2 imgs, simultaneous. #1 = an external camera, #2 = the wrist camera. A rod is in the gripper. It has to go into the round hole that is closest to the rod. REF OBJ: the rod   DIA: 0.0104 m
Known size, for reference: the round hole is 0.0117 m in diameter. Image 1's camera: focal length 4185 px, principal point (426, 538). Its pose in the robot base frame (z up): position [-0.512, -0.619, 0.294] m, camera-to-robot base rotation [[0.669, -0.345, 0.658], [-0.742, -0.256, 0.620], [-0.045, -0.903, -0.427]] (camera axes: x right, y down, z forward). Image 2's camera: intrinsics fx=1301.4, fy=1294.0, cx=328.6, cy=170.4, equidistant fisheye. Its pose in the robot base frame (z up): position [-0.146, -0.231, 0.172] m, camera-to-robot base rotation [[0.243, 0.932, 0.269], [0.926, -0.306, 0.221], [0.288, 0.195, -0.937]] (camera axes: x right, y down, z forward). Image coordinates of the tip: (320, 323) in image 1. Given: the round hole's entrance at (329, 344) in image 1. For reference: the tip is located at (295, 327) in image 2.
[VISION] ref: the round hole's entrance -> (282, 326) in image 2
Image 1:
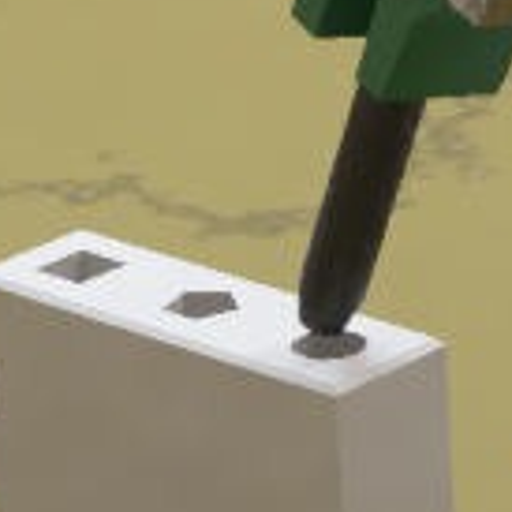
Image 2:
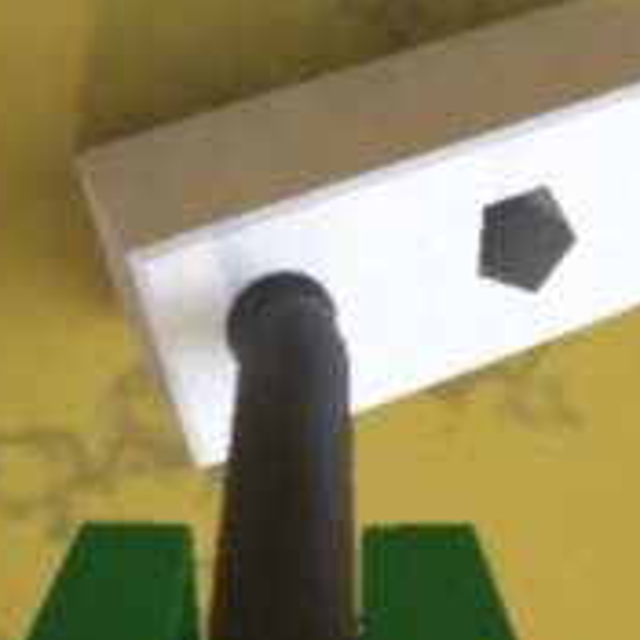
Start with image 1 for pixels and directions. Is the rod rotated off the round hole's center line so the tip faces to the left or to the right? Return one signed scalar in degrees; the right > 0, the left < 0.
-18
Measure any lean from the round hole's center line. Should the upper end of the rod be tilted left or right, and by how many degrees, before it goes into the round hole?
Left, 18 degrees
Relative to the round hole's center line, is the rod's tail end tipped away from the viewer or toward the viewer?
Toward
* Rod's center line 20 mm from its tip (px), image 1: (355, 210)
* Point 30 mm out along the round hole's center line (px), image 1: (318, 156)
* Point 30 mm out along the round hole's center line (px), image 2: (380, 442)
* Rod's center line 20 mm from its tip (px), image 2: (290, 444)
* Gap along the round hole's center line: 4 mm
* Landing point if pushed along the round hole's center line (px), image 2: (286, 316)
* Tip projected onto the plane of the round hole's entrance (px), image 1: (322, 345)
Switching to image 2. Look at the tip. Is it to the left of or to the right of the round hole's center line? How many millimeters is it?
0 mm
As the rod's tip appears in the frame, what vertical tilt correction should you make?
Tip tilted down
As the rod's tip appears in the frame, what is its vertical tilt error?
Tip tilted up
